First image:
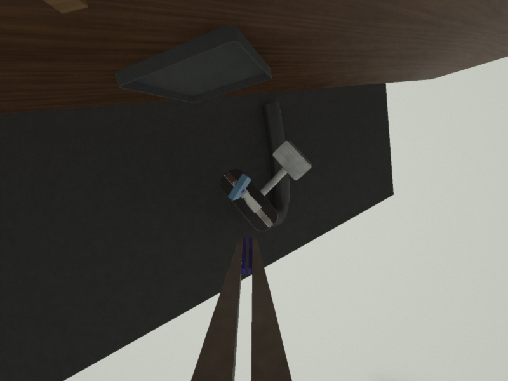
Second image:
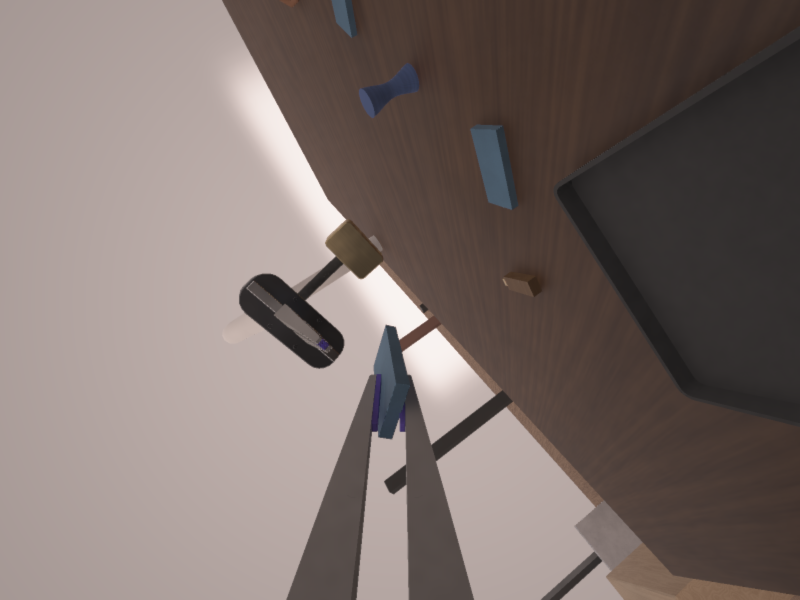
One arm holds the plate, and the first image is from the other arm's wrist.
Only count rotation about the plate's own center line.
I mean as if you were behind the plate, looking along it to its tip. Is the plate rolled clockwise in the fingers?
Yes

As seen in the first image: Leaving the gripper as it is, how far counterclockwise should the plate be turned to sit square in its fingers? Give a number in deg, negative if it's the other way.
-16

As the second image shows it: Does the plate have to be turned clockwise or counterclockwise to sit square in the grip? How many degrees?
16° counterclockwise
